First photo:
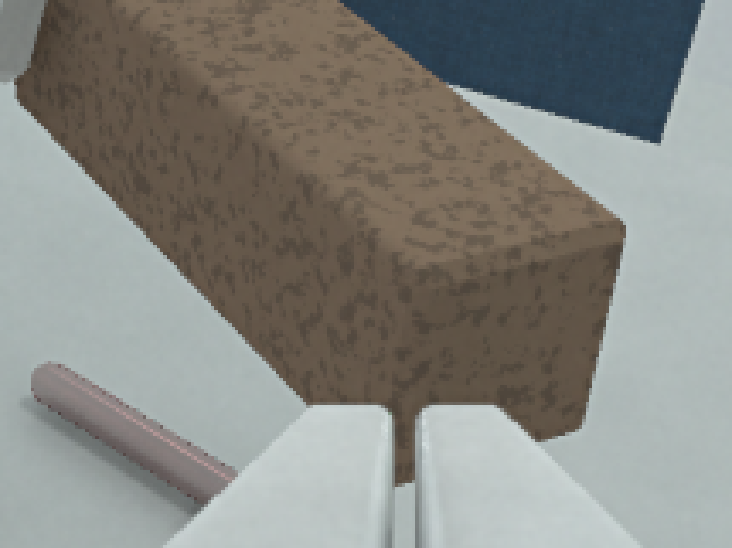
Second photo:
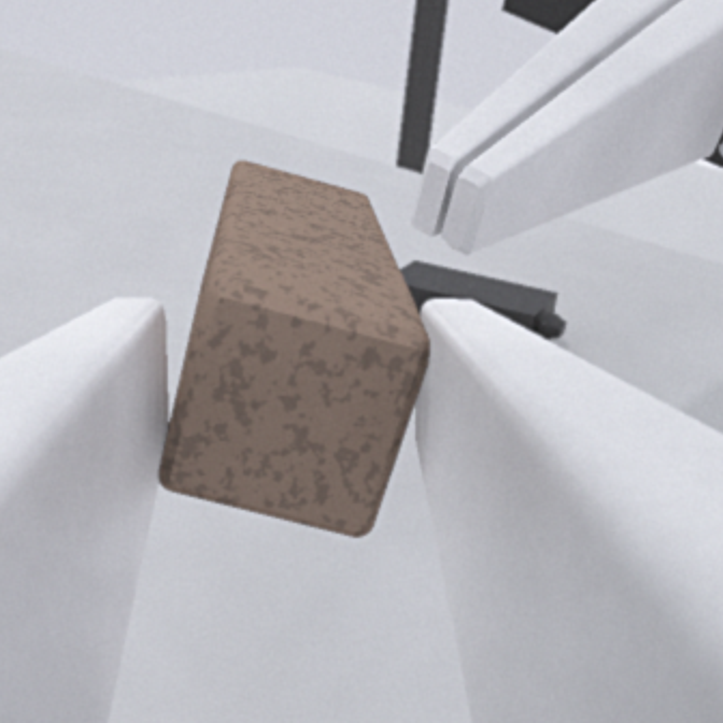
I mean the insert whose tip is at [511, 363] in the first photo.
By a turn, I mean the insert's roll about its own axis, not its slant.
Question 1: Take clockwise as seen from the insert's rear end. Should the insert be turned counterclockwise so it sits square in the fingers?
Yes
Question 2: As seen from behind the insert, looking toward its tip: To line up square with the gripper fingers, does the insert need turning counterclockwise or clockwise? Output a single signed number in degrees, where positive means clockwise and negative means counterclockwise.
-15
